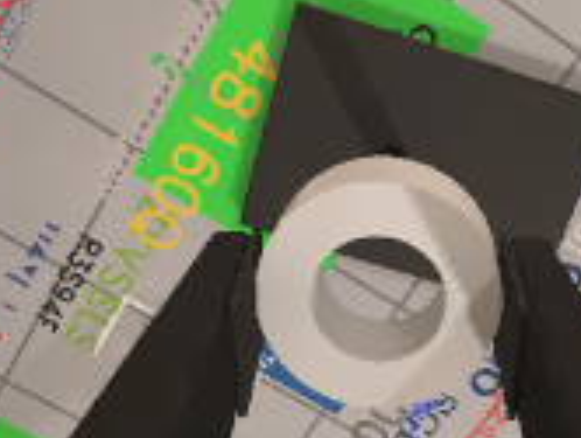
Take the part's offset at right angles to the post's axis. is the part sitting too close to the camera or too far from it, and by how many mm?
too close to the camera, 16.9 mm
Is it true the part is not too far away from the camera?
Yes
